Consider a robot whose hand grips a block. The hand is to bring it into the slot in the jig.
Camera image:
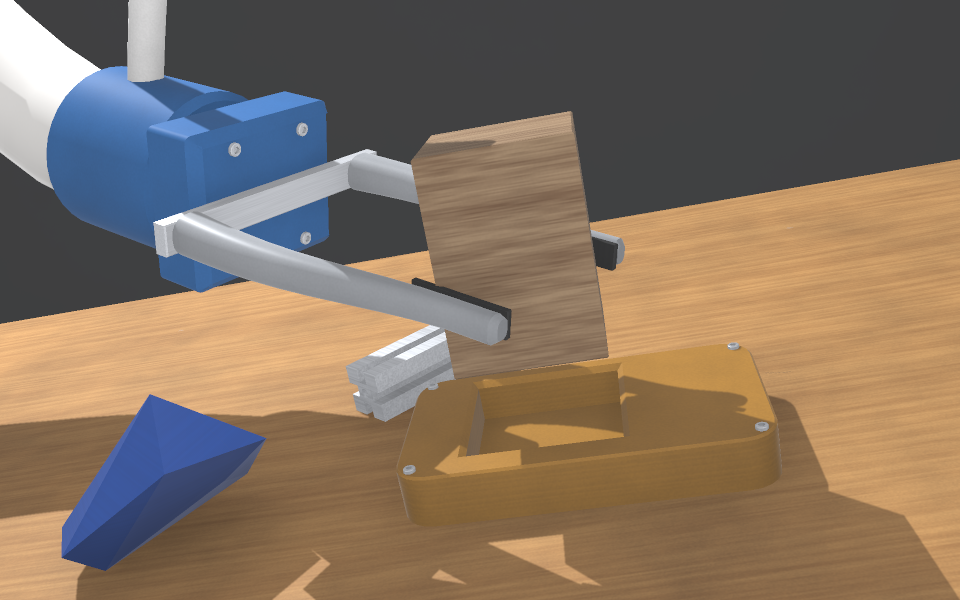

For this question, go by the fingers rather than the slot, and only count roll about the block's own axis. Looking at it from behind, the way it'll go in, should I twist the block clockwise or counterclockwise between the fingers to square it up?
clockwise
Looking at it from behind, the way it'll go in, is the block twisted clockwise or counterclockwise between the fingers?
counterclockwise
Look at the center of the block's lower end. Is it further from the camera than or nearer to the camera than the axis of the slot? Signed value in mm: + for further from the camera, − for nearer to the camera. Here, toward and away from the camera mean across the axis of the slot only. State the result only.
-6.7
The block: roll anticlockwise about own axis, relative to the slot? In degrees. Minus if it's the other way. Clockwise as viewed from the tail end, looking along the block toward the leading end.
1.2
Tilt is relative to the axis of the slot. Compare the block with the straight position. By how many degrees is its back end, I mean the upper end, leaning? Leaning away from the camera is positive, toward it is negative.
+3.8°
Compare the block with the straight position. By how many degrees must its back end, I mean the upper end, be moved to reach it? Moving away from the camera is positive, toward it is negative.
-3.8°
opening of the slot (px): [544, 406]
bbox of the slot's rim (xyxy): [464, 365, 623, 453]
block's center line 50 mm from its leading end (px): [506, 194]
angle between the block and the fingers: 74.5°
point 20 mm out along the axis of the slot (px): [535, 354]
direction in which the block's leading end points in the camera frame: [0.18, 0.94, 0.28]
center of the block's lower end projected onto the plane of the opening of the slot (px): [546, 415]
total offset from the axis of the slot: 6.7 mm
